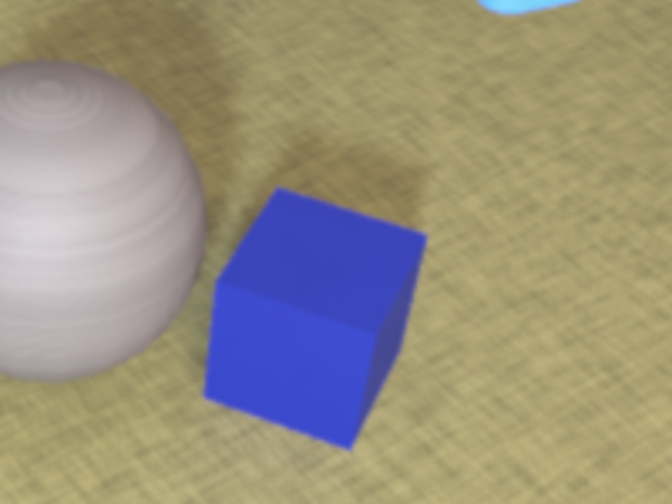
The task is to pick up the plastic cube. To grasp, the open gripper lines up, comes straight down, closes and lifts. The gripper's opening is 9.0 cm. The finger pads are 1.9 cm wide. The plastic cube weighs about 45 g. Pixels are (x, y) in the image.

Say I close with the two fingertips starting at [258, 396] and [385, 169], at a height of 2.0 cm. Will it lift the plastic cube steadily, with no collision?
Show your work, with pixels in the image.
Way in: clear.
The fingers overlap it by 1.7 cm from their tips.
Width at the pads: 3.6 cm
Once gripped, the pads press on it head-on.
Weight: about 45 g
Center of mass: [313, 317], 0.2 cm horizontally from the middle of where it's gripped
The pads can hold that.
Answer: Yes
